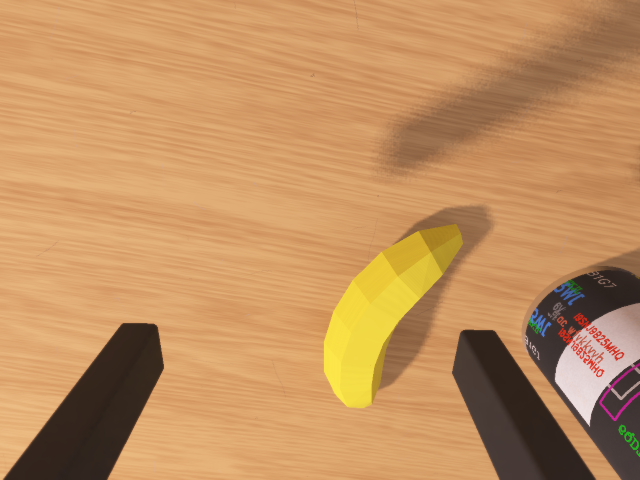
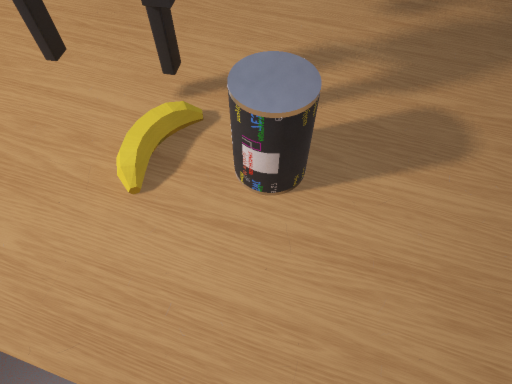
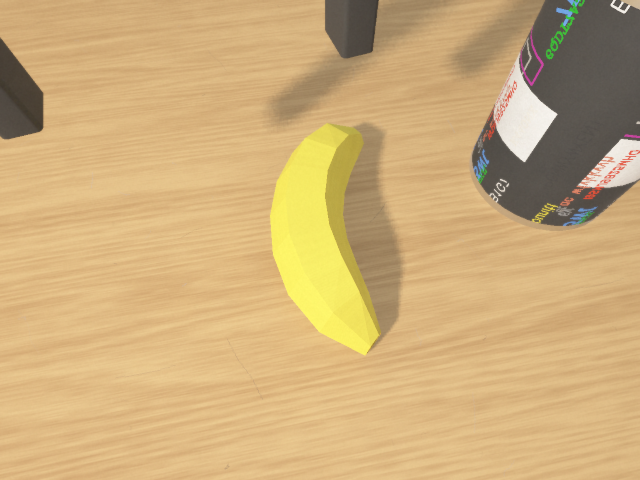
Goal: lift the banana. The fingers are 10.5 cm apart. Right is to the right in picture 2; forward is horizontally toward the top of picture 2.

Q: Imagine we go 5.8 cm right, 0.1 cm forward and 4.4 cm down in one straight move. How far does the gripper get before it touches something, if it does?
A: All the way
